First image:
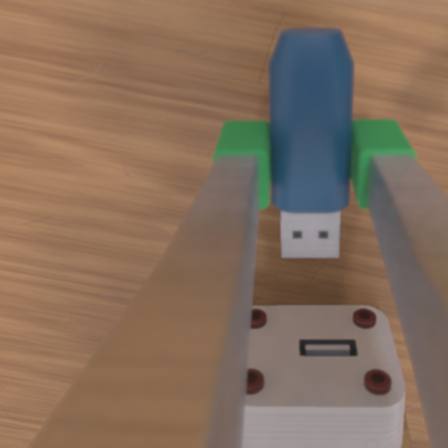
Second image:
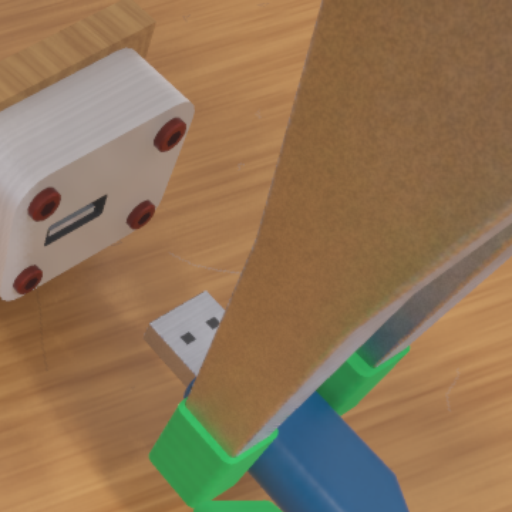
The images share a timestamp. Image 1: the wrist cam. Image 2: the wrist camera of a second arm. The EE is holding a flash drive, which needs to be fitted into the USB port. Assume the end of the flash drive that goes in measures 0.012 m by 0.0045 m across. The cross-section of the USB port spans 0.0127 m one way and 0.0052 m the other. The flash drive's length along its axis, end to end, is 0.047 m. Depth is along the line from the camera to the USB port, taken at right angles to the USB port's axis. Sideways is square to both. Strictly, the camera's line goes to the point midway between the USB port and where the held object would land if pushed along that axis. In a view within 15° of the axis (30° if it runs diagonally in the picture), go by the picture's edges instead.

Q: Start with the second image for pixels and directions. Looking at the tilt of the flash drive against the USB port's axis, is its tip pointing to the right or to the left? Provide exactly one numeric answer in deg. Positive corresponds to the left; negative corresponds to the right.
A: -1
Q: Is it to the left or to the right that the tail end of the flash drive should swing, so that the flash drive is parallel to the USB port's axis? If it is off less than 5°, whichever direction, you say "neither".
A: neither
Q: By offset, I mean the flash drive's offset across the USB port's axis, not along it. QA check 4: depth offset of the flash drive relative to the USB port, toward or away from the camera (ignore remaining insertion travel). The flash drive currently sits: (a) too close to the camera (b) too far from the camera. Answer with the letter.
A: b
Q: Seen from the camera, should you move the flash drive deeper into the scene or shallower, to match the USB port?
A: Shallower
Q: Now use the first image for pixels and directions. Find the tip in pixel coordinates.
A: [309, 252]
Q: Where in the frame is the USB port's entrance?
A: [327, 347]
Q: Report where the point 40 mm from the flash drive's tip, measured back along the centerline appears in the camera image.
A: [311, 68]
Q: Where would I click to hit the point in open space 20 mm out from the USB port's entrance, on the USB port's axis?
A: [328, 271]
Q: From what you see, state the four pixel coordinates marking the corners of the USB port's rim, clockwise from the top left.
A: [298, 338], [355, 338], [358, 356], [299, 356]
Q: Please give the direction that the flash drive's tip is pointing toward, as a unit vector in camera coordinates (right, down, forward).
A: [0.03, 0.94, 0.34]
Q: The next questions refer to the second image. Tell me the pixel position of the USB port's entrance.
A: [75, 220]
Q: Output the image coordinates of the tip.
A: [173, 313]
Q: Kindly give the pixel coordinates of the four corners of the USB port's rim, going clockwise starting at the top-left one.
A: [48, 226], [108, 192], [101, 214], [43, 247]
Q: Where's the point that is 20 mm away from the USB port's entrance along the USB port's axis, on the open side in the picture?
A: [153, 302]
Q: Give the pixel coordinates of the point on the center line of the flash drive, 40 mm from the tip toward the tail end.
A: [345, 501]
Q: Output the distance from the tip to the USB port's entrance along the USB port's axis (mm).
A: 22 mm
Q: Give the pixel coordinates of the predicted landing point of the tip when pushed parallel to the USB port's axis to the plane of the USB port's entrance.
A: [88, 224]
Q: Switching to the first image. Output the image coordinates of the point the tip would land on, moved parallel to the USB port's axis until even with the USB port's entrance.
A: [310, 336]
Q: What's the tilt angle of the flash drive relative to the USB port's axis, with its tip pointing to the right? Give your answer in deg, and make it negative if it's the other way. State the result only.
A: -1
